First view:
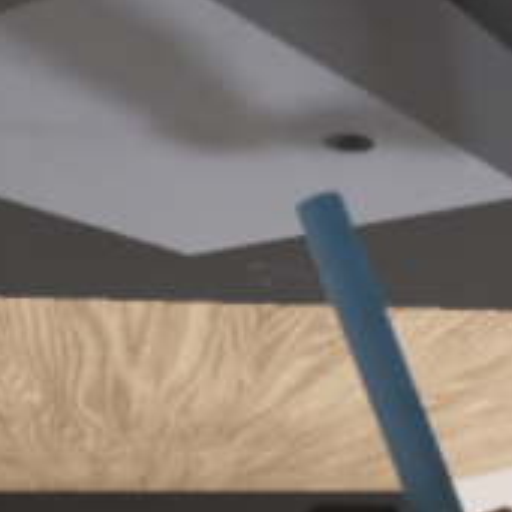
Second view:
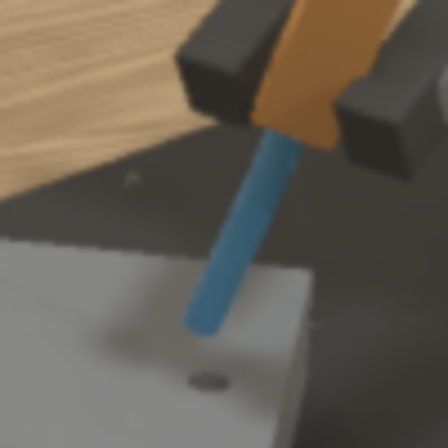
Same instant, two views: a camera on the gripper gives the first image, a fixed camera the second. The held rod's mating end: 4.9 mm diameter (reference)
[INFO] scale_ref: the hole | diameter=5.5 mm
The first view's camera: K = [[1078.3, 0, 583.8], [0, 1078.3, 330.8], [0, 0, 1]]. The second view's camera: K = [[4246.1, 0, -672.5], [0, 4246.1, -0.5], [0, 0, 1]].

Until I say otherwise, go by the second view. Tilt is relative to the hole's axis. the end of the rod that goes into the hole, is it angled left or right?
left
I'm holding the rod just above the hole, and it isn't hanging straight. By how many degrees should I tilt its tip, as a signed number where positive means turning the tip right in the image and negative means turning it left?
17°
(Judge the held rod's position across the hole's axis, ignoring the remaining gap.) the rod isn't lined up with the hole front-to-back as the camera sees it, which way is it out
back, away from the camera
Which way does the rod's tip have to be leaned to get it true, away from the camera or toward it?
Toward
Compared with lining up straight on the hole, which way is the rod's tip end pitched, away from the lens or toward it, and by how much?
Away from the lens, 13°
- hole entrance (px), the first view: (348, 143)
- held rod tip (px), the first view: (318, 202)
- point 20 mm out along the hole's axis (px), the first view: (344, 326)
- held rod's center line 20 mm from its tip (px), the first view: (386, 379)
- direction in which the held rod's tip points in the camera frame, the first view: [-0.38, -0.91, 0.14]
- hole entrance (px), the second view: (209, 382)
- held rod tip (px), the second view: (201, 323)
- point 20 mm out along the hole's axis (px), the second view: (216, 244)
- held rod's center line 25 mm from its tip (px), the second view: (265, 181)
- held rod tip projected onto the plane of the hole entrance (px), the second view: (199, 371)
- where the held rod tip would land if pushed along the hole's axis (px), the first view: (320, 137)
